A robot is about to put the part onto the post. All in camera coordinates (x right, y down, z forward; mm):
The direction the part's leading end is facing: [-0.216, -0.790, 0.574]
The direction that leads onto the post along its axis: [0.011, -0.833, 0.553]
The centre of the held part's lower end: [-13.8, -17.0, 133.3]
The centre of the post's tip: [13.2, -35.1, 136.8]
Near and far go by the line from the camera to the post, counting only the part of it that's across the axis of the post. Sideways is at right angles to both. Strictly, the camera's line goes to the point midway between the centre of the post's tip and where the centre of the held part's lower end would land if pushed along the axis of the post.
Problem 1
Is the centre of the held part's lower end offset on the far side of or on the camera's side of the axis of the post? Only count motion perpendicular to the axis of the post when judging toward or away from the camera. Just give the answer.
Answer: far side

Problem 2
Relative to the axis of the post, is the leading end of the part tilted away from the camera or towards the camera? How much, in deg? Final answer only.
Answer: 3° away

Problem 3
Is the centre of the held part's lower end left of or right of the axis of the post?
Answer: left

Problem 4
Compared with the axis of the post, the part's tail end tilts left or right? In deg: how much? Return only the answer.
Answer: 13° right
